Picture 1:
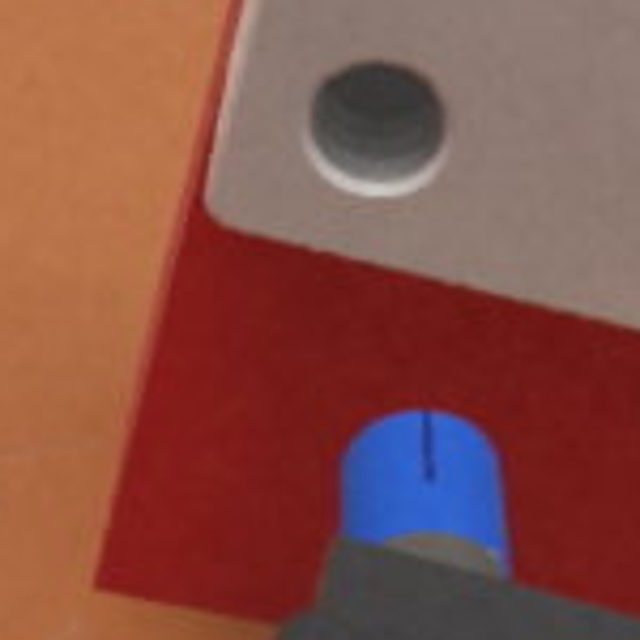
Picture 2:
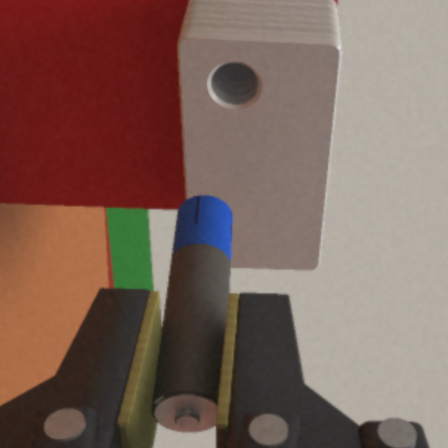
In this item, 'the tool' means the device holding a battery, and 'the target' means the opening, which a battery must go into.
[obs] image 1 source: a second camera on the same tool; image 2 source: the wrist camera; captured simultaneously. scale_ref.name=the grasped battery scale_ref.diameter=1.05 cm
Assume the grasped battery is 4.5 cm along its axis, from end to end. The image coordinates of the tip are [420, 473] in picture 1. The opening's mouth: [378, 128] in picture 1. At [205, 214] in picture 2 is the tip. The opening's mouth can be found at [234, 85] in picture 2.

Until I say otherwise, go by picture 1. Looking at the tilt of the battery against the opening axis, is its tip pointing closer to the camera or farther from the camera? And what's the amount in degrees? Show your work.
If it were straight, the battery would be seen about 36° from end-on
It's seen about 35° from end-on
Its tail end leans 36 - 35 = 1° closer to the camera, so its tip points farther from the camera
Final answer: 1° farther

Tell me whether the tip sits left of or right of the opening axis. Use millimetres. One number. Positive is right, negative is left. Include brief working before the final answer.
Tip at [420, 473], opening at [378, 128]
Gap along the axis ≈ 41.6 mm
Pushed straight in, it lands at [422, 175]
Its miss has a component of 45.1 px right
Scale that way ≈ 12.27 px/mm
Offset = 45.1 / 12.27 = 3.7 mm
Final answer: 3.7

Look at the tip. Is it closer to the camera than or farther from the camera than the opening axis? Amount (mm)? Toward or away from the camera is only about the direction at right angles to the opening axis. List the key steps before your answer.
Picture 1: tip at [420, 473], opening at [378, 128]
Picture 2: tip at [205, 214], opening at [234, 85]
Let g be the gap along the axis, d the offset away from picture 1's camera, and s the offset to the right in picture 1
s ≈ 3.7 mm
In picture 1 it looks 22.6 mm out along the axis: 0.46 g + 0.89 d - 0.02 s = 22.6
In picture 2 it looks -2.7 mm across the axis (right is positive): -0.94 d + 0.34 s = -2.7
Solving: g = 41.1 mm, d = 4.2 mm
Final answer: 4.2 mm farther
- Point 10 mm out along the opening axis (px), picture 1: [375, 187]
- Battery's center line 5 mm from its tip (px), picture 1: [422, 517]
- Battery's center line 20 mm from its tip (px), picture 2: [198, 292]
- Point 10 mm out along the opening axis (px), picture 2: [232, 108]
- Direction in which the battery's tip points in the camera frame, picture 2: [-0.04, -0.66, 0.75]
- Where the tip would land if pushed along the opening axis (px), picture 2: [221, 102]

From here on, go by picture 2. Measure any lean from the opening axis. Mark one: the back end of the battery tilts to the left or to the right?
right

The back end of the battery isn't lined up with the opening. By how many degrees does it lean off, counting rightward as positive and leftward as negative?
+2°

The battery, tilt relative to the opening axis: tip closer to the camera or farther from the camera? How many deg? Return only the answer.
1° closer
